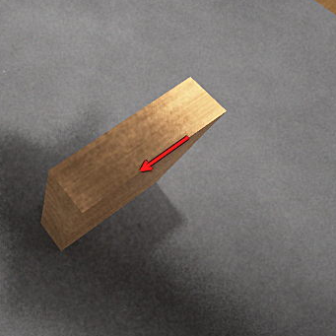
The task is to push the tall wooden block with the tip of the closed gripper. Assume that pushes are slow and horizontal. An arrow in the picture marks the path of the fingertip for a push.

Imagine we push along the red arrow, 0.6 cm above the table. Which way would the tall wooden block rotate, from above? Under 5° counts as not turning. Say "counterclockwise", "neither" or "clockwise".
neither

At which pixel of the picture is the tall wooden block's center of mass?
[115, 177]

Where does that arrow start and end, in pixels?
From [187, 137] to [142, 169]
